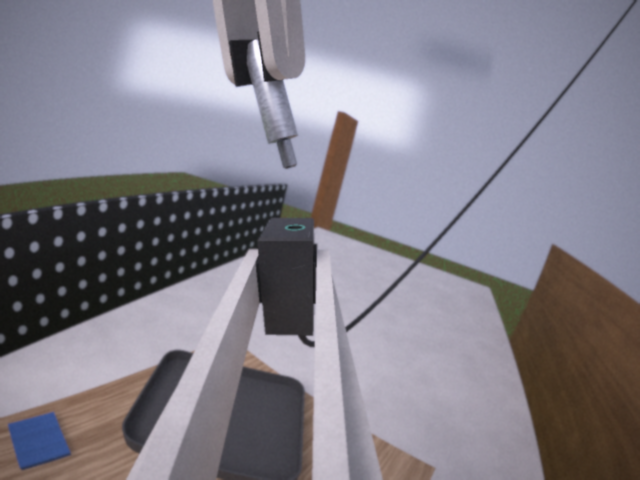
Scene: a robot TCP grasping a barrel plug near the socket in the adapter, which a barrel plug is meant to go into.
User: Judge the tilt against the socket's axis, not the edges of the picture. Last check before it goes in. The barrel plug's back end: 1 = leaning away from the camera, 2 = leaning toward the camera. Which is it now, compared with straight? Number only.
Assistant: 1

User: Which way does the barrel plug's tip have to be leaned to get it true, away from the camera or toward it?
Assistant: Away

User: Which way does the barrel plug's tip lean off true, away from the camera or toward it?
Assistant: Toward

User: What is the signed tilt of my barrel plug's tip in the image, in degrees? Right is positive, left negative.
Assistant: 14°

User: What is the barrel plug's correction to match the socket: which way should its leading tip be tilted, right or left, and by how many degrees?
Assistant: Left, 14 degrees

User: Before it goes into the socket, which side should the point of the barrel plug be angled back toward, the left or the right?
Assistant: It should be angled back toward the left.

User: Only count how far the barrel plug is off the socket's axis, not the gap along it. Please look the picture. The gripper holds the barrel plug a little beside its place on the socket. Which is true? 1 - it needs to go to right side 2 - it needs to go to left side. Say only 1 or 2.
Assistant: 1
